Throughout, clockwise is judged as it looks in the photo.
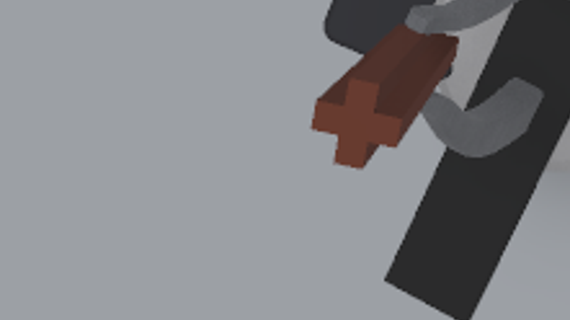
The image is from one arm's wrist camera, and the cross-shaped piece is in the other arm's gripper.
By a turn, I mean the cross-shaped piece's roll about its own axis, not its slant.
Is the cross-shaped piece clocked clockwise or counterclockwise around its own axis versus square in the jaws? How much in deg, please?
Counterclockwise, 13°
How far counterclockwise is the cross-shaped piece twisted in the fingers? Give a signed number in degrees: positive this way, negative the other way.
+13
